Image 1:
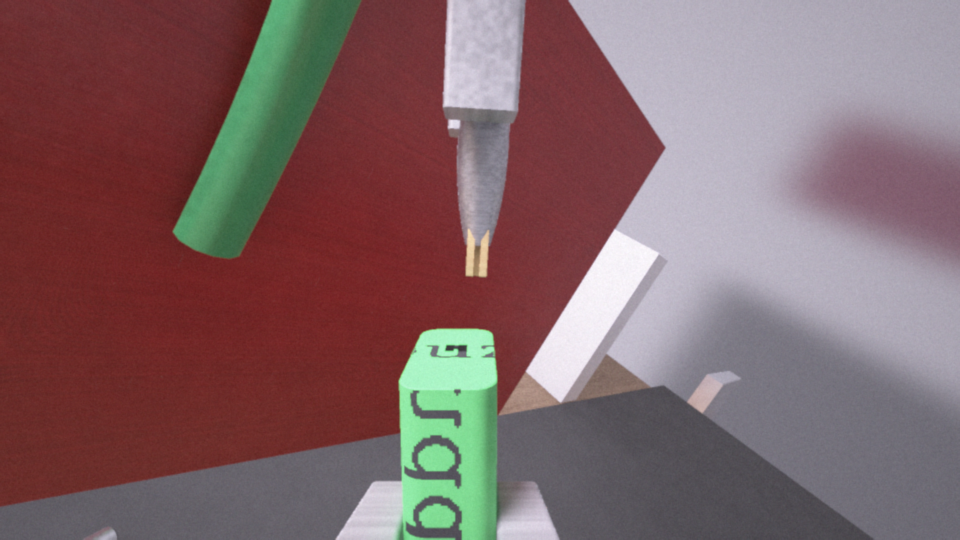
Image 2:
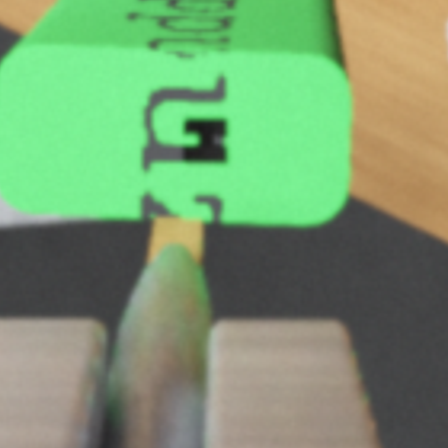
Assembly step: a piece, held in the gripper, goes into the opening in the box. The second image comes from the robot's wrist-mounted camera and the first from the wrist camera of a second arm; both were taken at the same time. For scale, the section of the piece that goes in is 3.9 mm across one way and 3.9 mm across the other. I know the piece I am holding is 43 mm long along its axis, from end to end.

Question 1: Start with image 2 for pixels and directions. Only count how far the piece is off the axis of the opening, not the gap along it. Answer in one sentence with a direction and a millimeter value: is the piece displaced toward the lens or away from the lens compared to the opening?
It is displaced 4.2 mm away from the lens.

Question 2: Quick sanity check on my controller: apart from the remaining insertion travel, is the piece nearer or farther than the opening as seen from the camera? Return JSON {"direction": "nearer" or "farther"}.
{"direction": "farther"}

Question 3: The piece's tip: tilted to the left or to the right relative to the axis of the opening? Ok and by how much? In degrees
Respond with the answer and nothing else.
Left, 3°

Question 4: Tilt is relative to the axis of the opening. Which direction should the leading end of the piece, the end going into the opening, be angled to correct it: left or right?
right

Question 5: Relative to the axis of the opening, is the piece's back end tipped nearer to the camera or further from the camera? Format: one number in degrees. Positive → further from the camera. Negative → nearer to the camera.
3

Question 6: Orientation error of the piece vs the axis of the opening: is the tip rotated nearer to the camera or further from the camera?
Nearer
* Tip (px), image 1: [475, 275]
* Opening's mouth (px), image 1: [456, 347]
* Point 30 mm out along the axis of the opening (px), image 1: [455, 198]
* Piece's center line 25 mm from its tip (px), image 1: [483, 145]
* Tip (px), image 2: [178, 240]
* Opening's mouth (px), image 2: [205, 140]
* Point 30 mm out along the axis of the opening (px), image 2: [180, 259]
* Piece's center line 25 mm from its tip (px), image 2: [160, 400]
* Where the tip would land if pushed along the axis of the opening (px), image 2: [191, 182]
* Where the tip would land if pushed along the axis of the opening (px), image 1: [475, 349]

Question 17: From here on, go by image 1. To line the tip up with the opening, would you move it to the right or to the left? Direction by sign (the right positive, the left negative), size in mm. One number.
-4.0
